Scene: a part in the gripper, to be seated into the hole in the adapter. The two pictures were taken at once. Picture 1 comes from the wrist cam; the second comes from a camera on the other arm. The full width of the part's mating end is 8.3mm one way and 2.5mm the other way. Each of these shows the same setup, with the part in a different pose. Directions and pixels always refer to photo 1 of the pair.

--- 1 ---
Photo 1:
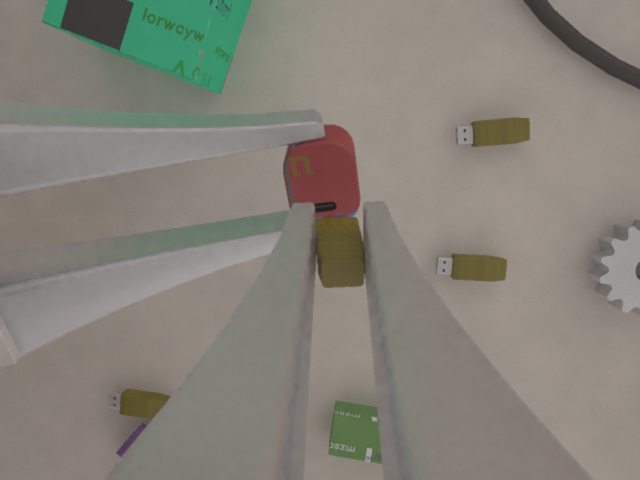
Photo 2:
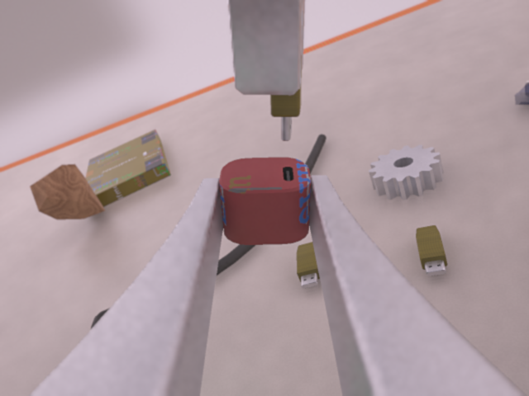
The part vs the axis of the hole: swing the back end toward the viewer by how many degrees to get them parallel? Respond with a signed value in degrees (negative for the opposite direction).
-1
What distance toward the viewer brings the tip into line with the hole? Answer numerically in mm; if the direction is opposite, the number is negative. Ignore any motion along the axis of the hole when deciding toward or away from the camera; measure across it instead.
-0.9
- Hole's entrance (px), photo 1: (321, 207)
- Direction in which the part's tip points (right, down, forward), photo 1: [-0.02, -0.45, 0.89]
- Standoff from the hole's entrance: 9.5 mm

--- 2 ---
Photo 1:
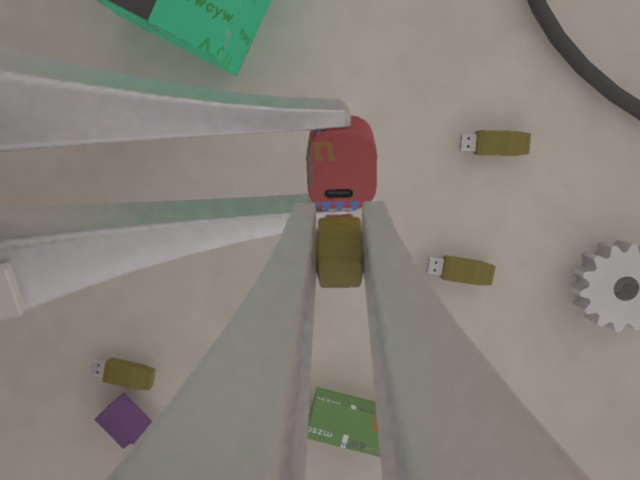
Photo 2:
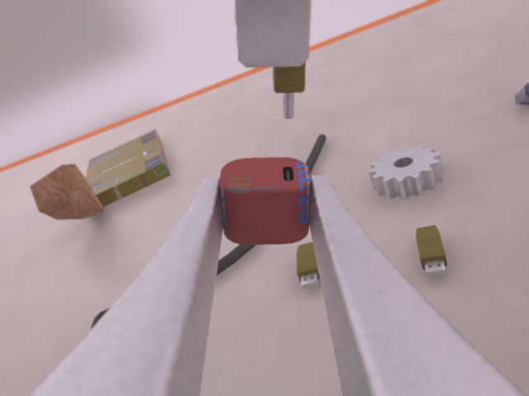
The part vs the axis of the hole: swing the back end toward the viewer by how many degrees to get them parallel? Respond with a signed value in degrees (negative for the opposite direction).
0
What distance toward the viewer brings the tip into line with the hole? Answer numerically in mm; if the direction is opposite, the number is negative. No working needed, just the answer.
0.0
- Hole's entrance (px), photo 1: (338, 193)
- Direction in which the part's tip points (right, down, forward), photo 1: [0.04, -0.46, 0.89]
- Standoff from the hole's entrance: 17.4 mm

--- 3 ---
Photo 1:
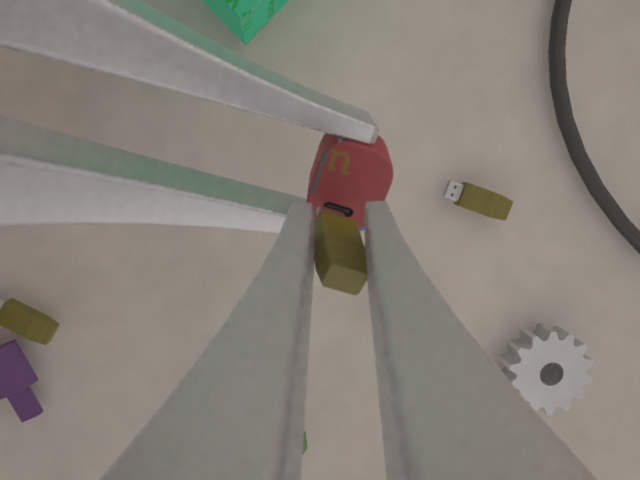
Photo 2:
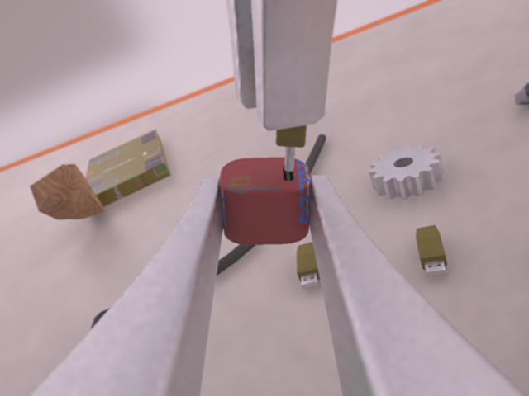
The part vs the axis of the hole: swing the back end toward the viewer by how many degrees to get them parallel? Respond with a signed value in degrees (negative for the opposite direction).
+6
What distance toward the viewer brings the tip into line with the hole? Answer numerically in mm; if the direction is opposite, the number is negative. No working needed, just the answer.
-0.5
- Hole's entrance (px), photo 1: (338, 209)
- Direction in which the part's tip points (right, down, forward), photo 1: [-0.08, -0.54, 0.84]
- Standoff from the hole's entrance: 3.2 mm

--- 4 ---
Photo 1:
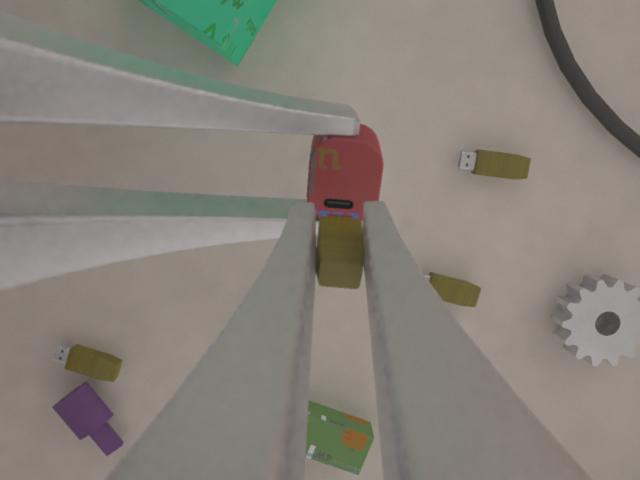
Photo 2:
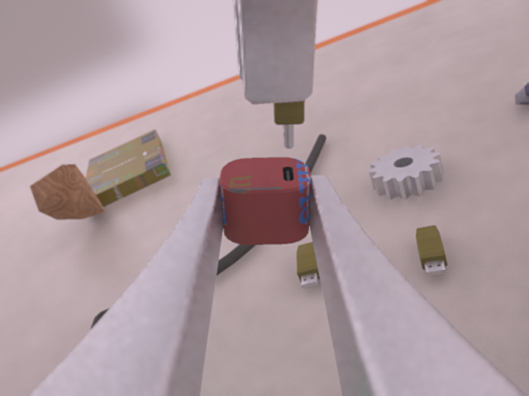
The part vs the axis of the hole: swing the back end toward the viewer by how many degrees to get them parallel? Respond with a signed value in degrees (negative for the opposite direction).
0
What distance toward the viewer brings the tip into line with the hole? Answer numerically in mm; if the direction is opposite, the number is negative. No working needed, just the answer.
+0.1
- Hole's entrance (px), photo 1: (338, 203)
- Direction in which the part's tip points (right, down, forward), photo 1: [0.04, -0.46, 0.89]
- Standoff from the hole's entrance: 9.3 mm
